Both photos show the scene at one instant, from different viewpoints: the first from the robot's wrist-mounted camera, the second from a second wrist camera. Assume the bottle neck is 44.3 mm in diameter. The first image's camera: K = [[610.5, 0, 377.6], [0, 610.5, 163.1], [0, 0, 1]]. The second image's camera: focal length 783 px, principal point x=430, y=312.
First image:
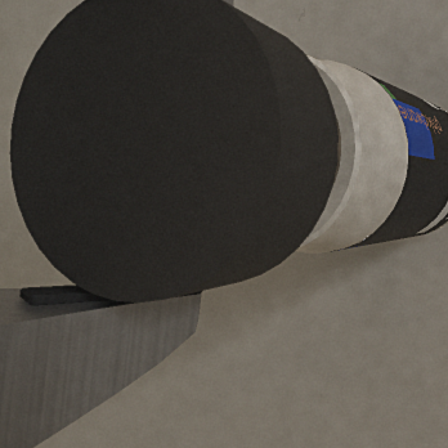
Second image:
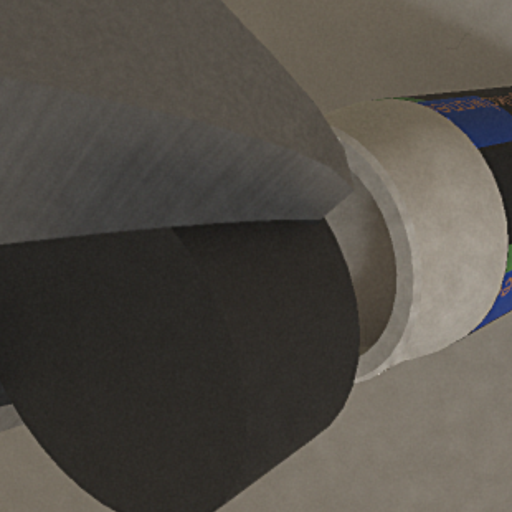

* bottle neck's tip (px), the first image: x=265, y=149
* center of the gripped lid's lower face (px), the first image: x=215, y=149
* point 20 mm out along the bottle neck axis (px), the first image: x=204, y=142
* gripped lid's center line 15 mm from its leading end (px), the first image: x=163, y=142
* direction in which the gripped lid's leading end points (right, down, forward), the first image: [0.31, 0.06, 0.95]
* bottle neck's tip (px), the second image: x=307, y=258
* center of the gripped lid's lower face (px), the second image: x=221, y=294
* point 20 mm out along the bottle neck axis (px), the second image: x=211, y=289
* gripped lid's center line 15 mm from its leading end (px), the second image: x=138, y=331
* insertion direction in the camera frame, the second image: [0.56, -0.27, 0.78]
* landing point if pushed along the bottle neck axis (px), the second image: x=305, y=266
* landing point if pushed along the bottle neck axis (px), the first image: x=268, y=155

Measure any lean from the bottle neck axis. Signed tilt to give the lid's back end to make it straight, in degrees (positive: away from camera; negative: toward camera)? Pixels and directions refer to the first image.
+5°

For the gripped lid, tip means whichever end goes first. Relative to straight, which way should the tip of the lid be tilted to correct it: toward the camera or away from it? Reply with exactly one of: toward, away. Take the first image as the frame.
toward

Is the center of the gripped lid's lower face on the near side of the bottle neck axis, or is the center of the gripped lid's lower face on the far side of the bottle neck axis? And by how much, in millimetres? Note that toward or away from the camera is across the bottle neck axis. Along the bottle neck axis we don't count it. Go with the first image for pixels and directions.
1.0 mm to the near side

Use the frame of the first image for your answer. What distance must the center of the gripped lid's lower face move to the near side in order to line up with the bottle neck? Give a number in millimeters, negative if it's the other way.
-1.0

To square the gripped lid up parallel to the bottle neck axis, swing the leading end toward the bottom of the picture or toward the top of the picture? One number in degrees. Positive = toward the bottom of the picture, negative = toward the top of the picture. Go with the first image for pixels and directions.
-1
